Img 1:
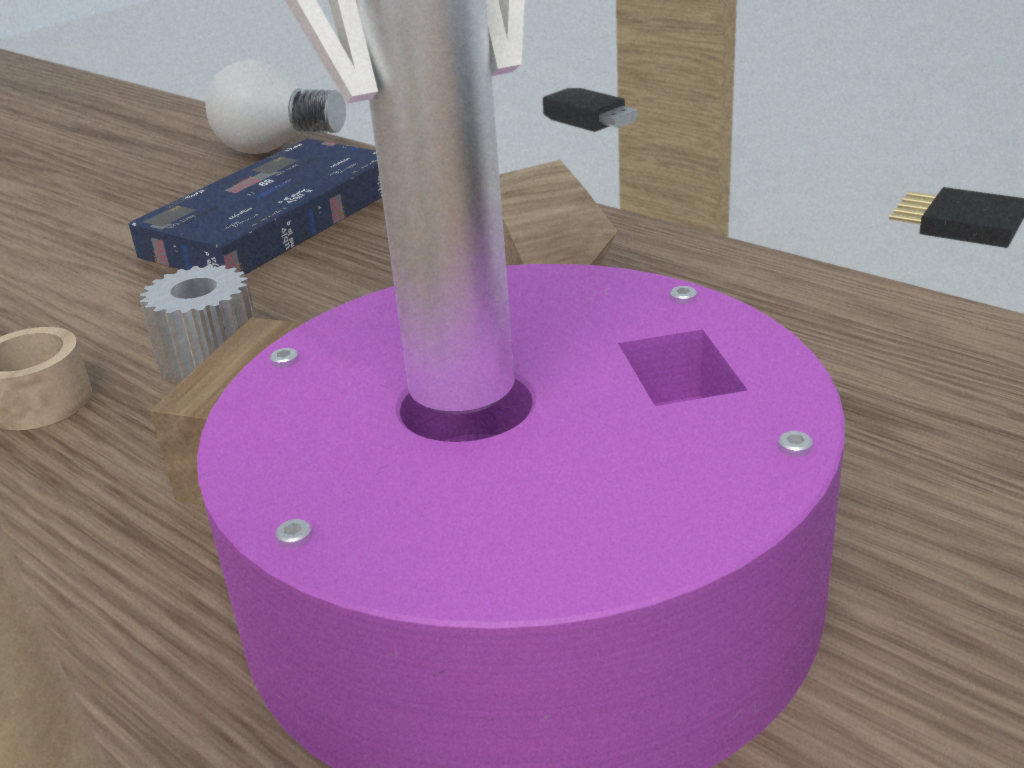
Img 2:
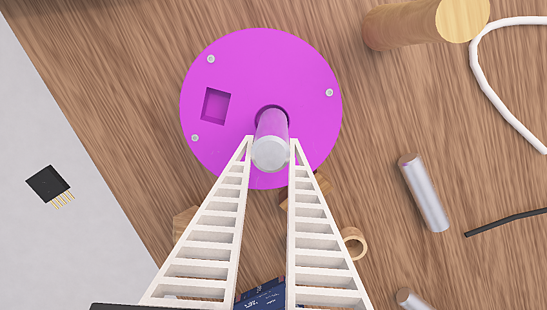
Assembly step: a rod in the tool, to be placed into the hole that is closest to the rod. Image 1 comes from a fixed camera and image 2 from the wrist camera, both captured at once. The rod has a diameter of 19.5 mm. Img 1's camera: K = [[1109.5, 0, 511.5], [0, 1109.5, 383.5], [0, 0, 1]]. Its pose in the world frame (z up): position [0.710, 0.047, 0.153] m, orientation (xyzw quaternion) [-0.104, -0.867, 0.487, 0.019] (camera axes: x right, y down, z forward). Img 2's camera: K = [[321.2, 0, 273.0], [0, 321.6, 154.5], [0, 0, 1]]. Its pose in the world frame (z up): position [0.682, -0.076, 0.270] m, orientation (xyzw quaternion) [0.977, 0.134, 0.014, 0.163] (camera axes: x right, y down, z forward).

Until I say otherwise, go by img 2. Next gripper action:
It's lined up and straight, so slide it straight in.
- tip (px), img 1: (462, 391)
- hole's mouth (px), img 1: (465, 401)
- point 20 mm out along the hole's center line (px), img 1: (455, 306)
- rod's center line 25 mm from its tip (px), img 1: (449, 268)
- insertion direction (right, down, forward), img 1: [0.07, 0.85, 0.52]
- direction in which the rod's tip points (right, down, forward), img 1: [0.07, 0.85, 0.52]
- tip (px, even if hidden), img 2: (273, 121)
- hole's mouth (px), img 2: (271, 122)
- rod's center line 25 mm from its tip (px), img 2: (272, 129)
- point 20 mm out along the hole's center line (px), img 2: (271, 128)
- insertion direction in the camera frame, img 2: [0.02, -0.32, 0.95]
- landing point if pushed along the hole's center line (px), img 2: (273, 120)
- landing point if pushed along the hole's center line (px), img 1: (464, 407)
